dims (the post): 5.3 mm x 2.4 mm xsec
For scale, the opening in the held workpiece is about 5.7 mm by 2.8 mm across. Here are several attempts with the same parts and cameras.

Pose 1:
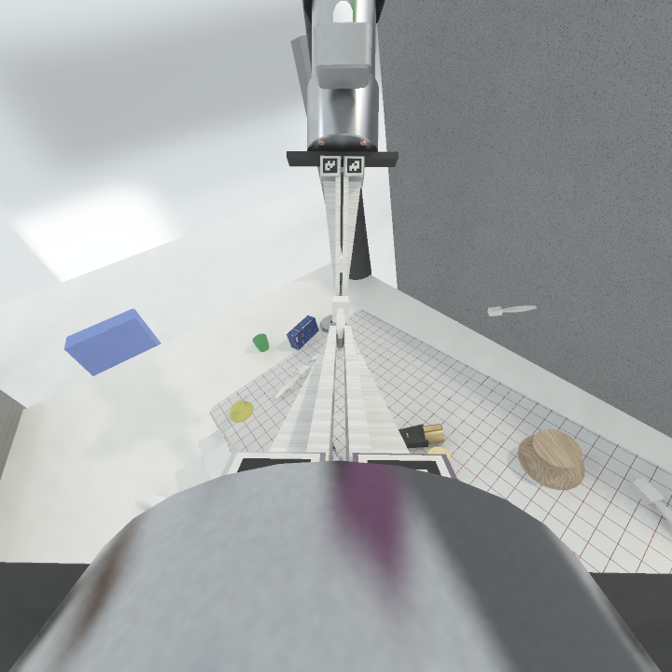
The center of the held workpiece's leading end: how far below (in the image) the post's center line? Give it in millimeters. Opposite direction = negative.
0
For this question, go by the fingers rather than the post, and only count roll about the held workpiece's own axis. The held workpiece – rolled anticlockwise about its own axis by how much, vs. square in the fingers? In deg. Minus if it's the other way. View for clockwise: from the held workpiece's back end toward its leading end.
0
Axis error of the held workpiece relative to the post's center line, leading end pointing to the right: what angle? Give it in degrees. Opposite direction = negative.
0
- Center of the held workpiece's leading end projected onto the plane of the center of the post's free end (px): (340, 297)
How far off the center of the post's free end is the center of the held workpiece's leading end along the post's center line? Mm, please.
Unclear from nearly end-on: about 14 to 40 mm. A side view would help.

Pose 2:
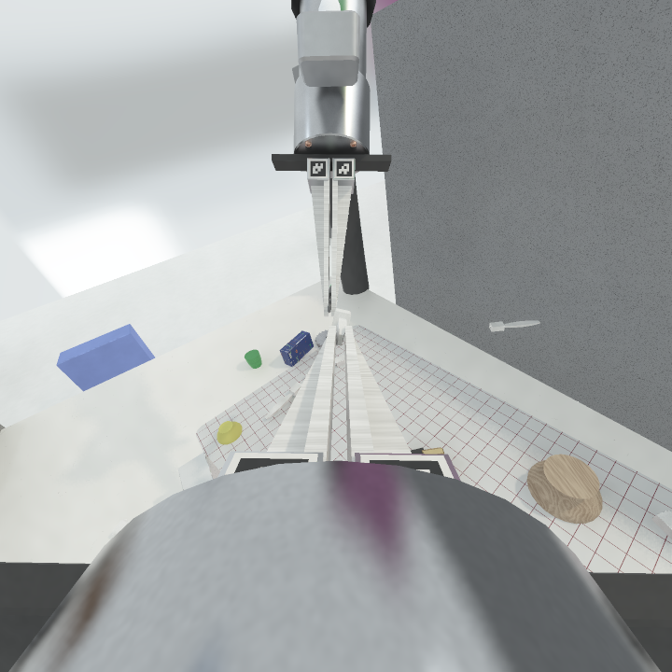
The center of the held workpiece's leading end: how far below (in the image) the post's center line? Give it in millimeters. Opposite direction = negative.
7
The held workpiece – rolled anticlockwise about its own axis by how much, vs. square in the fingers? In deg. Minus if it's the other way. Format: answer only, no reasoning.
-12
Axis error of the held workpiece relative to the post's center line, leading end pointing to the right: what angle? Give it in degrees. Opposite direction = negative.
0
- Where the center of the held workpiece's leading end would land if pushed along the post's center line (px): (341, 317)
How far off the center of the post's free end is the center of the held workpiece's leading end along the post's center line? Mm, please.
Unclear from nearly end-on: about 0 to 14 mm. A side view would help.

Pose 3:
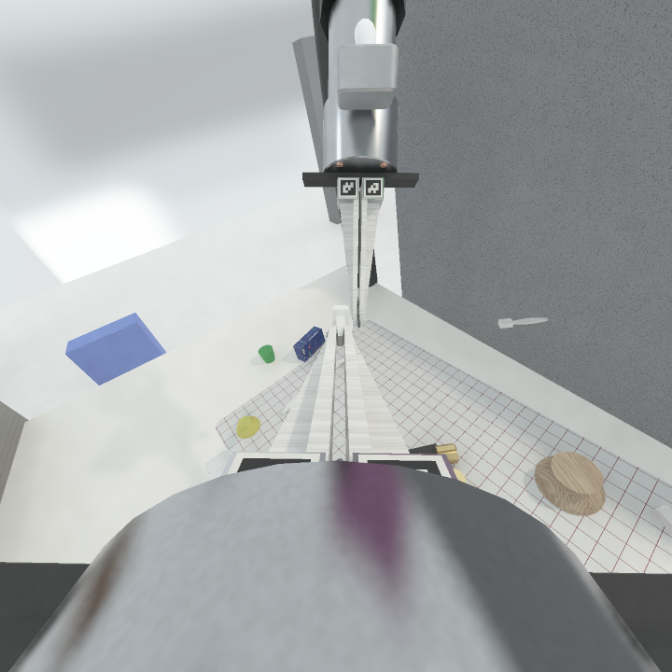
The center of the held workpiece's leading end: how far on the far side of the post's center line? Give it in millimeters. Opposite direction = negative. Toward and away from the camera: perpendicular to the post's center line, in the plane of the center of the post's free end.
-13
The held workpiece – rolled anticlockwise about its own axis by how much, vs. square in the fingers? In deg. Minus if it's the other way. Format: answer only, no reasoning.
0
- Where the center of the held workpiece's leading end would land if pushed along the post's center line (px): (341, 310)
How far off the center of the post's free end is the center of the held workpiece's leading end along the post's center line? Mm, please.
Unclear at this size: about 0 to 23 mm. A closer look would help.

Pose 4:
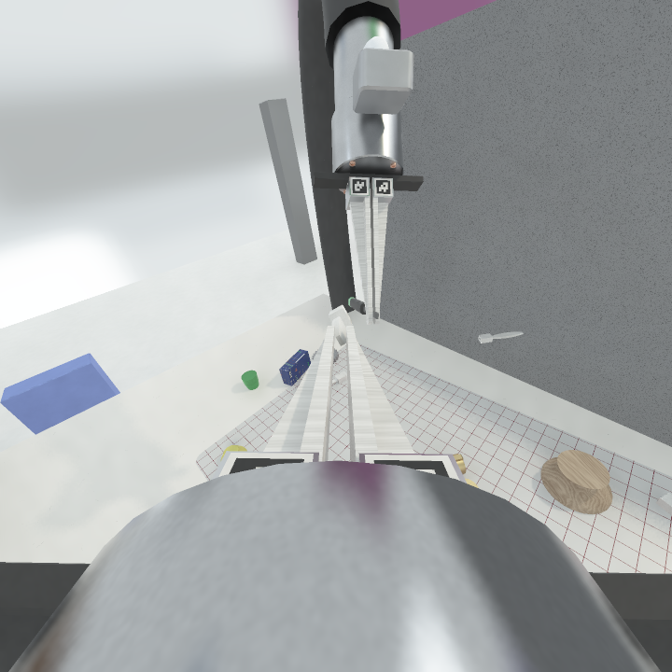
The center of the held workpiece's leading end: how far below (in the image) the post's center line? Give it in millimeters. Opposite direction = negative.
-1
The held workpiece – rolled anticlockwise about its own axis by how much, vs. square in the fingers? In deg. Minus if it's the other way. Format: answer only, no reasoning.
30
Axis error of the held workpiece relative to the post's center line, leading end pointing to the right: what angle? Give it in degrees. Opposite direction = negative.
7
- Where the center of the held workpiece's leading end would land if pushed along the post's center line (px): (339, 315)
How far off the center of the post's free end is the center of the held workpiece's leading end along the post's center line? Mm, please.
Unclear at this size: about 0 to 19 mm. A closer look would help.

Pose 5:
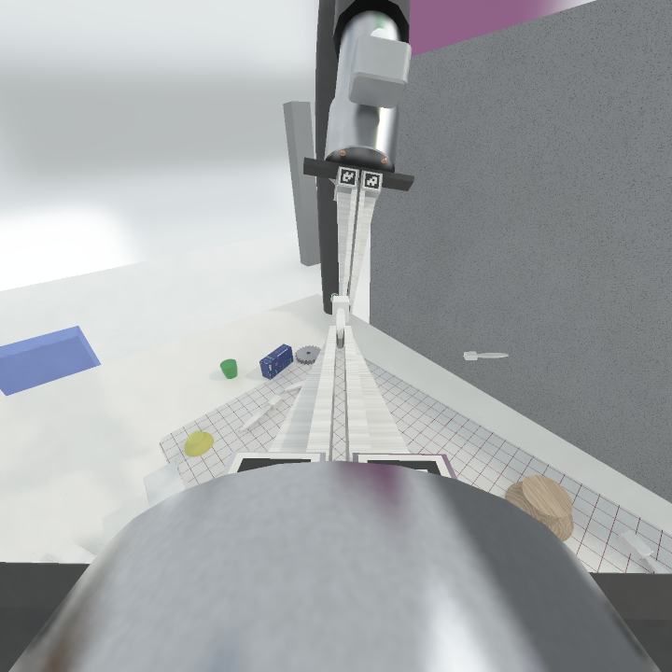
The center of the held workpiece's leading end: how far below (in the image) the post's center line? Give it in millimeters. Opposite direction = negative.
-3
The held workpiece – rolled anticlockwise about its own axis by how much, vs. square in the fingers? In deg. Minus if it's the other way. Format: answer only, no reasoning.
0
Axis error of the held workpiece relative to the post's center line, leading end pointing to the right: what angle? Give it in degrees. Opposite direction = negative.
6
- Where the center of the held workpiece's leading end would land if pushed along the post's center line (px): (339, 304)
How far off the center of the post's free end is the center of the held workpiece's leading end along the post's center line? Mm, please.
Unclear from nearly end-on: about 0 to 17 mm. A side view would help.

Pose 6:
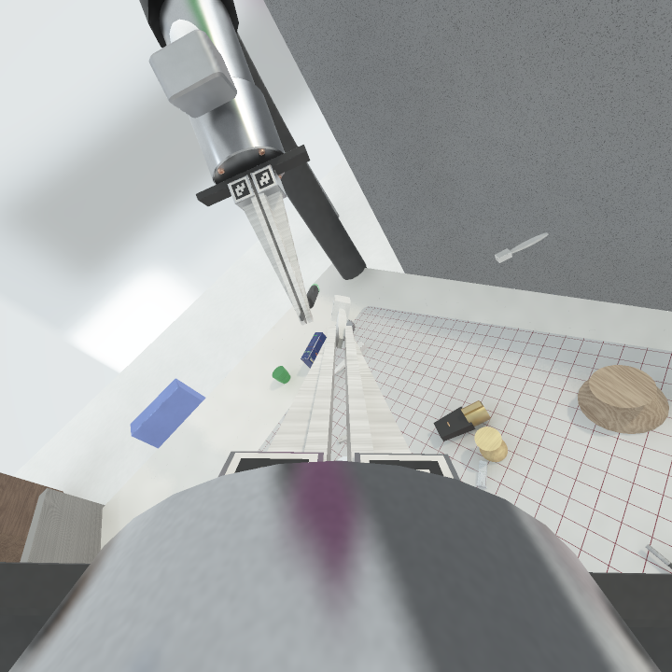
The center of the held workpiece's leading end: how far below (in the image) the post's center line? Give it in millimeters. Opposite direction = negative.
-11
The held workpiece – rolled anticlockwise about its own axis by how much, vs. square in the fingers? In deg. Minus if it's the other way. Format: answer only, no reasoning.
-10
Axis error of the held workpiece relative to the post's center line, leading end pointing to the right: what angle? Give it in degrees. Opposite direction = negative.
0
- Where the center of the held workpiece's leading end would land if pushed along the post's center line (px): (340, 305)
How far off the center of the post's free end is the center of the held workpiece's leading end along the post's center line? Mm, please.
Unclear at this size: about 0 to 11 mm. A closer look would help.

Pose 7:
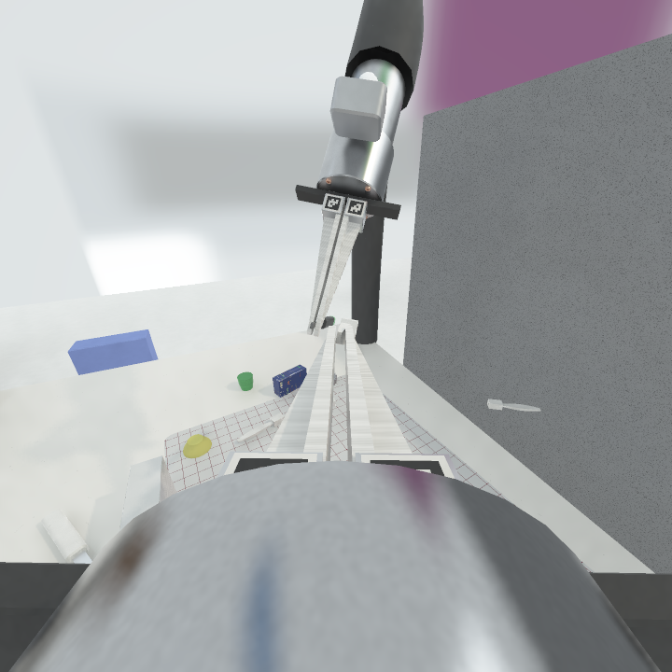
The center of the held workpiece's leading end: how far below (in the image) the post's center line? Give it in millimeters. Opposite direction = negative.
2
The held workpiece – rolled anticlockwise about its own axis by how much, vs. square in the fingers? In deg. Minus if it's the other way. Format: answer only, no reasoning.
-11
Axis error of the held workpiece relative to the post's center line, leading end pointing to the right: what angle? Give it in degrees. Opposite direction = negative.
0
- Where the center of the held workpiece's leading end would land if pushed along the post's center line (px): (349, 328)
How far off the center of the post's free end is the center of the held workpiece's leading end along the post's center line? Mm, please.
Unclear from nearly end-on: about 0 to 14 mm. A side view would help.

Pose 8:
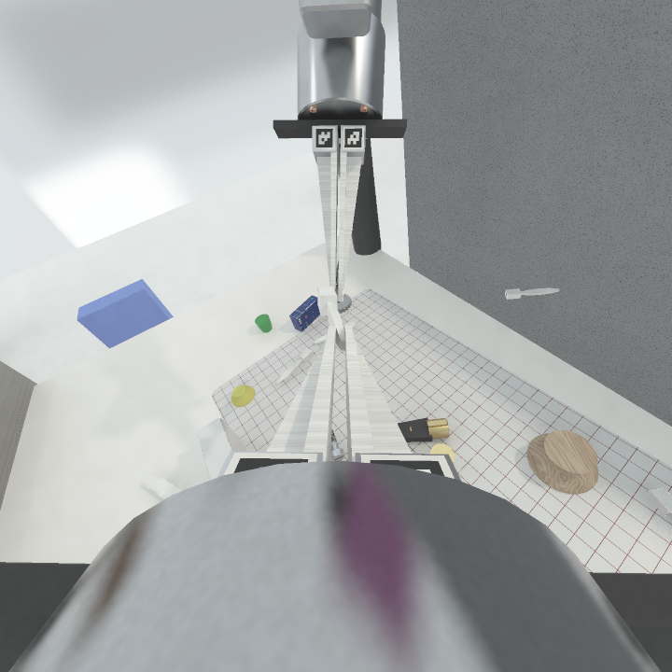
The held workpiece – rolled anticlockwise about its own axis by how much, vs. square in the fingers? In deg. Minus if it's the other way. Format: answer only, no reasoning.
0
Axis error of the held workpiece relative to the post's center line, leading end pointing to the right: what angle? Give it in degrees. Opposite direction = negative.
-11
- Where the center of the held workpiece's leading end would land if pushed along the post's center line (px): (325, 295)
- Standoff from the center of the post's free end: 1 mm
